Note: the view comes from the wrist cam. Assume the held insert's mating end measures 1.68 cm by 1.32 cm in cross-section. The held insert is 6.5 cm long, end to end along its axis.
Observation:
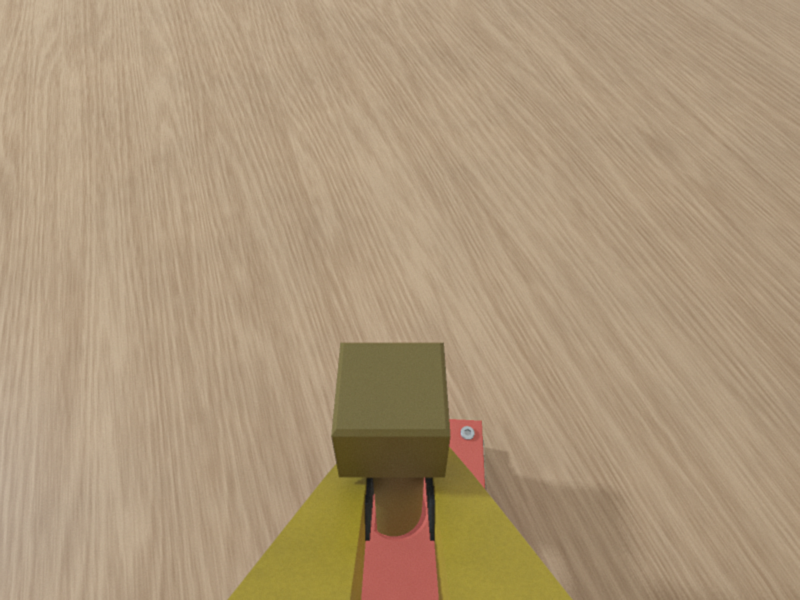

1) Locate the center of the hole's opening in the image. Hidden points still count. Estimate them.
(397, 506)
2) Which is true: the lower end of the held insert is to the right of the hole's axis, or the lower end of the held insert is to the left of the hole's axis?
Left
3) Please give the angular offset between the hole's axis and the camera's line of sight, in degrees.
16
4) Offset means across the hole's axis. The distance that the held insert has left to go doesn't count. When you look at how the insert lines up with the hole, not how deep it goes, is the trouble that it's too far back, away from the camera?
No
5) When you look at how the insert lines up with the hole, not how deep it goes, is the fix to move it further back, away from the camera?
Yes
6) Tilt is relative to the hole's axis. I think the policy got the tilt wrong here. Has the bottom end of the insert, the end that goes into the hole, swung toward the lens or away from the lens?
toward
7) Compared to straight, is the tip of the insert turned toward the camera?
Yes
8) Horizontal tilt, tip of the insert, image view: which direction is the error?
Right
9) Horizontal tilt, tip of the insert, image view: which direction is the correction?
Left
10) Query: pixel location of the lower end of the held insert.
(394, 507)
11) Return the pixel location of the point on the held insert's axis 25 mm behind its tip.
(393, 469)
